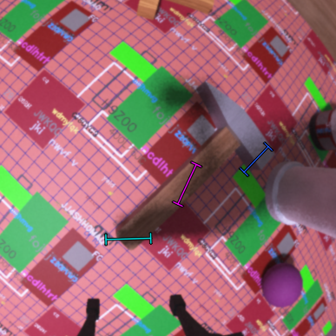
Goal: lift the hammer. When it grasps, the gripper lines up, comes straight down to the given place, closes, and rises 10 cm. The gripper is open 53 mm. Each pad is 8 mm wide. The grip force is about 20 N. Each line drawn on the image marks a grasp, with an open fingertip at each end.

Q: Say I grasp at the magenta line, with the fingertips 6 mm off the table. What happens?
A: A finger hits the hammer on the way in.
